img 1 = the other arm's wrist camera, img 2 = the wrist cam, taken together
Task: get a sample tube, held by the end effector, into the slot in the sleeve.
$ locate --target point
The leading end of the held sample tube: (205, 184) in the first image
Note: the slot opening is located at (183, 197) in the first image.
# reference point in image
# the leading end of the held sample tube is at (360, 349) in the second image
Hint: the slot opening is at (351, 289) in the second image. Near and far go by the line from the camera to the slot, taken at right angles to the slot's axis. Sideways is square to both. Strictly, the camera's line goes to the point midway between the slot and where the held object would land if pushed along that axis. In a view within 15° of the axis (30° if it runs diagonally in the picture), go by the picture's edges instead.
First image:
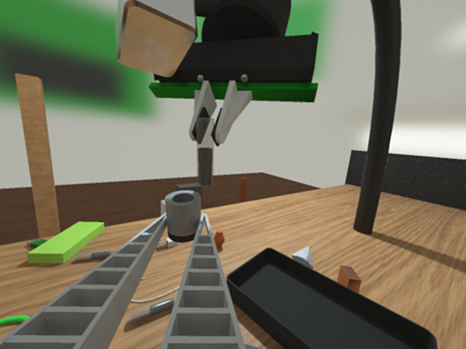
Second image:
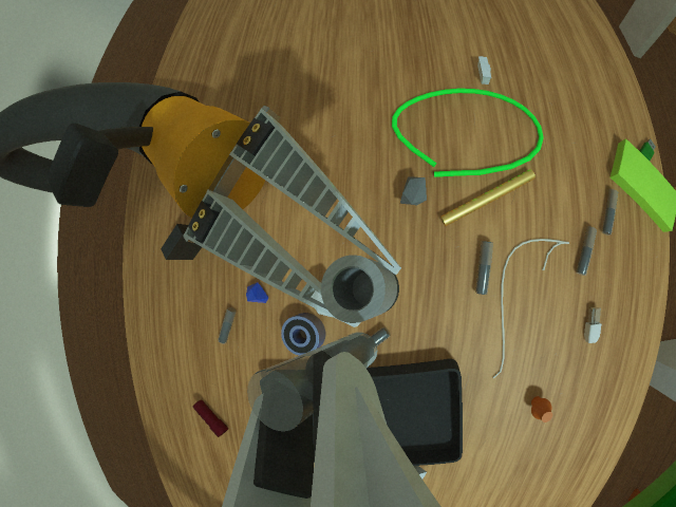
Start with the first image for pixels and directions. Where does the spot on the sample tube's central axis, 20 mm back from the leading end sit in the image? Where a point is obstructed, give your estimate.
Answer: (205, 157)
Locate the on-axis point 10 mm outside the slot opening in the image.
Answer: (182, 183)
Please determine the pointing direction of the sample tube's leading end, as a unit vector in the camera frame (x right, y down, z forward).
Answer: [-0.05, 0.94, 0.33]
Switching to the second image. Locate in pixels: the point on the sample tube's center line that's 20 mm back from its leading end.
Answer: (335, 365)
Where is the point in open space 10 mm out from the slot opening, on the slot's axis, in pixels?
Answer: (340, 289)
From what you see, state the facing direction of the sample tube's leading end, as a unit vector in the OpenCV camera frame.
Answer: [0.39, 0.12, 0.91]
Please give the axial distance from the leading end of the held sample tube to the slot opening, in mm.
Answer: 3.5 mm
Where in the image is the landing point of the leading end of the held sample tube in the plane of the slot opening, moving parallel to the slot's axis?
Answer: (363, 347)
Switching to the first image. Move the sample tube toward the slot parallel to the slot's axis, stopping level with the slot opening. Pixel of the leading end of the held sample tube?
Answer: (205, 188)
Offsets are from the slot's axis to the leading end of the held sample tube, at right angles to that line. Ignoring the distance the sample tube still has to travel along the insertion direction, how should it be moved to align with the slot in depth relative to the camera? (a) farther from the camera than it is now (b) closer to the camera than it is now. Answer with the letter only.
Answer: b
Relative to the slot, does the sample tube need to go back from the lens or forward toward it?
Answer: Forward toward the lens, 12.4 mm.
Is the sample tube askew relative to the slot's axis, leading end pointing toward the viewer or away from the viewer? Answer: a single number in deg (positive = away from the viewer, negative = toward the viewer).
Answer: +1
